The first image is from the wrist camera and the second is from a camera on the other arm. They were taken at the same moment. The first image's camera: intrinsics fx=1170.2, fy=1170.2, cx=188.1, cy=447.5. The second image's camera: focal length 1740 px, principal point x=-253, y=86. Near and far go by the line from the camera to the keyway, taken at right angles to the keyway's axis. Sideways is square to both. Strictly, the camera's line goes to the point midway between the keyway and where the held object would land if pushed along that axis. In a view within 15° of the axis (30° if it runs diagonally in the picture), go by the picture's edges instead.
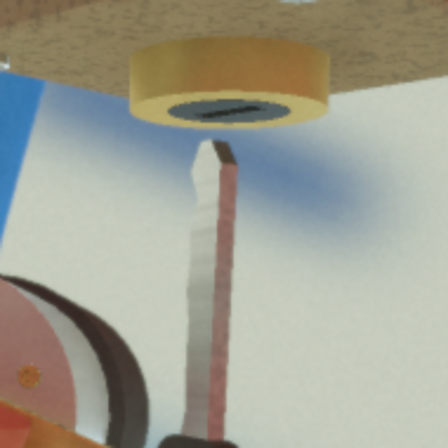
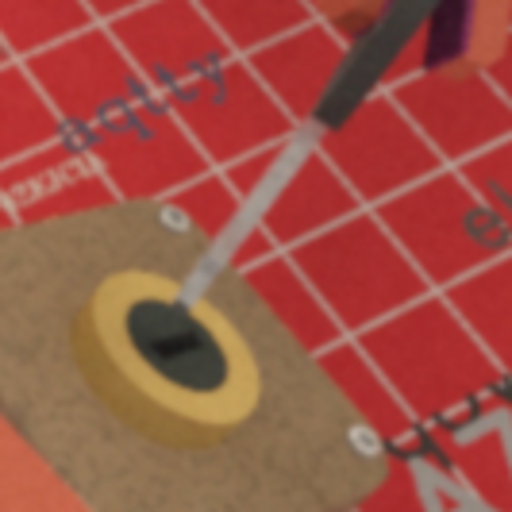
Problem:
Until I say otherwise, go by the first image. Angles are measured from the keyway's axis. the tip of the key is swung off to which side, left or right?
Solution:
right

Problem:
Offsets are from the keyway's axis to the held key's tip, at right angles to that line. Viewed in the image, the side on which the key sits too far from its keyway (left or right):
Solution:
Left

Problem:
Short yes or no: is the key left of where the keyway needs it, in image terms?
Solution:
Yes

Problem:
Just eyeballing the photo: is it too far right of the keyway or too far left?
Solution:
It's too far left.

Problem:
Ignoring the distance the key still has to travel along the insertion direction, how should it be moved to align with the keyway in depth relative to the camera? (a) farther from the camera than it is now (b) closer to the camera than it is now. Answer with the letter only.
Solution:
a
